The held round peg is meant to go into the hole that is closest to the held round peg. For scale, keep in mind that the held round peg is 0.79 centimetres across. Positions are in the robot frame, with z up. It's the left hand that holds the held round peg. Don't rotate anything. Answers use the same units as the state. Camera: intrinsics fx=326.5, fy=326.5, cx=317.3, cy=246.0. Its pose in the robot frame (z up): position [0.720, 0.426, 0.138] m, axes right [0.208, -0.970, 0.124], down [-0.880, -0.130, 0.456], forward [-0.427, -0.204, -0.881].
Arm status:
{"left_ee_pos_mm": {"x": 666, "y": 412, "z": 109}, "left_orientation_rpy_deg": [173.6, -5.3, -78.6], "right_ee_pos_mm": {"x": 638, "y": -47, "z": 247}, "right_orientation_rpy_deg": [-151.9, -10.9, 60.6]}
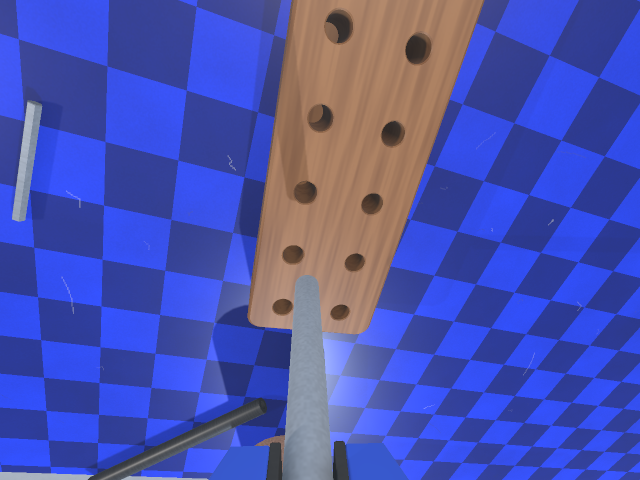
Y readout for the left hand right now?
412
